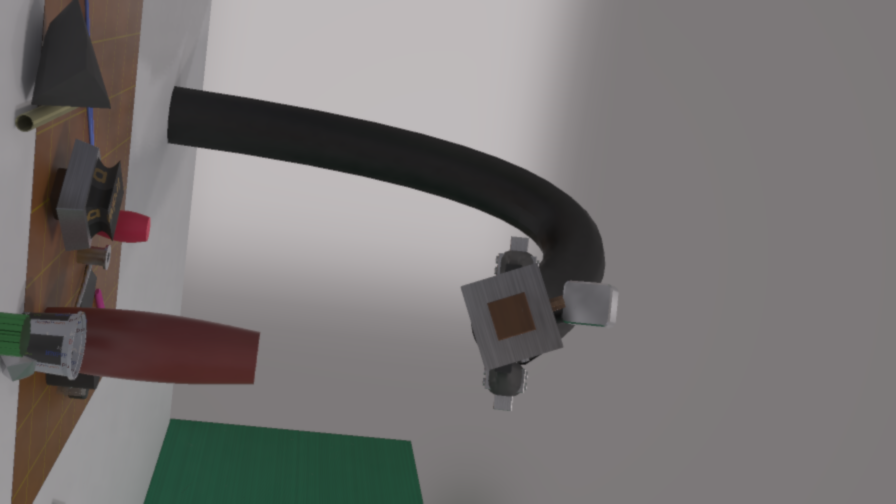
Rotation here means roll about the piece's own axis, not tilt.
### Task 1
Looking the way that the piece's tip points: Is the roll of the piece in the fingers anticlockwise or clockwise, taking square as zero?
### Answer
Clockwise
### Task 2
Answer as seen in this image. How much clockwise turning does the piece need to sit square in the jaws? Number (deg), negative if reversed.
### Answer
23
